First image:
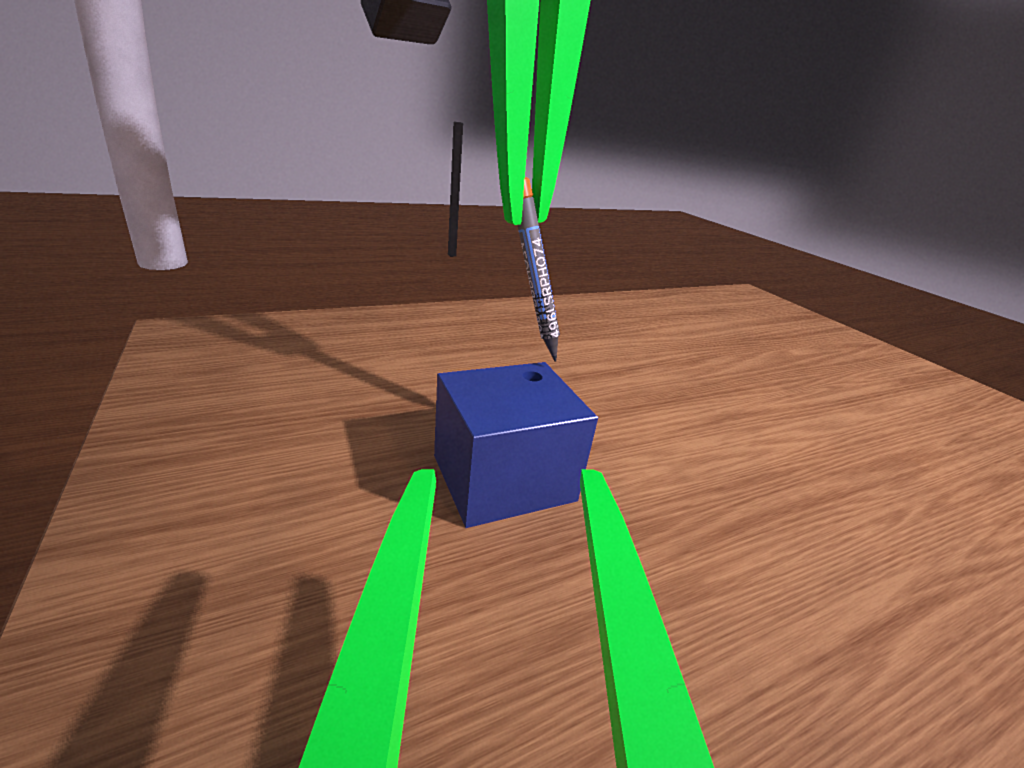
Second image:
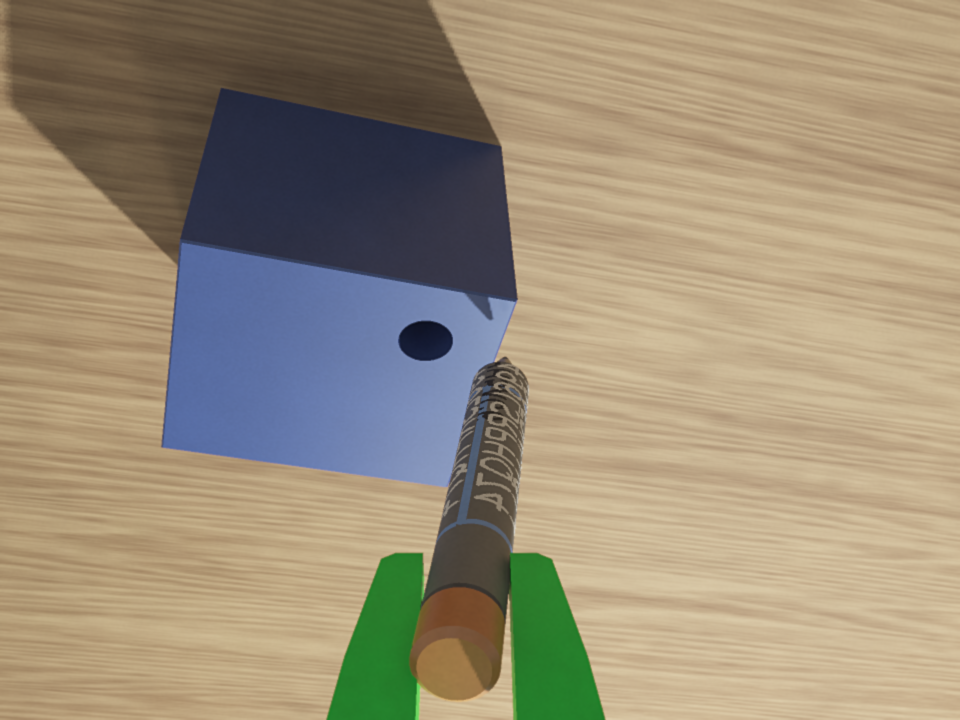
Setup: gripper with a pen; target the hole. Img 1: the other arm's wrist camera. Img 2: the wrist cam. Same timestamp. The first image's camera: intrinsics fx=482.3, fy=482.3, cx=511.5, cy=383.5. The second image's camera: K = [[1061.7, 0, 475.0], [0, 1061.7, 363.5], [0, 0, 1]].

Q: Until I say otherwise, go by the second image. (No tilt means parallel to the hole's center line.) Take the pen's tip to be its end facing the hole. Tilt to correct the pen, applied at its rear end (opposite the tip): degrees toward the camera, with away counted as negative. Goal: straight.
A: -22°

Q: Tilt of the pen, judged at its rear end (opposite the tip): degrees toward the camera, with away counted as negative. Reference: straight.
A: 22°
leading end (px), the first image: (555, 361)
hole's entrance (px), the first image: (532, 376)
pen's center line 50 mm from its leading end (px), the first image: (537, 274)
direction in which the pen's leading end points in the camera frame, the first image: [0.22, 0.93, 0.30]
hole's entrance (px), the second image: (425, 341)
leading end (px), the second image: (505, 358)
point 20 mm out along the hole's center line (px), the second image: (426, 410)
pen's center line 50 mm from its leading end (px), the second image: (486, 474)
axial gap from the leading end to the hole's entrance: 5.7 mm
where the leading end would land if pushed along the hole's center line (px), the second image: (503, 340)
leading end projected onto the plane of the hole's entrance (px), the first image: (553, 370)

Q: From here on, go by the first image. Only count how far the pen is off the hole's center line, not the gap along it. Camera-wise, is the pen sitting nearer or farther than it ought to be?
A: farther

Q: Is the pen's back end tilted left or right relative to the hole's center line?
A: left

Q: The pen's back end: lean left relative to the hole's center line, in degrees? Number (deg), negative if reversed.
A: +20
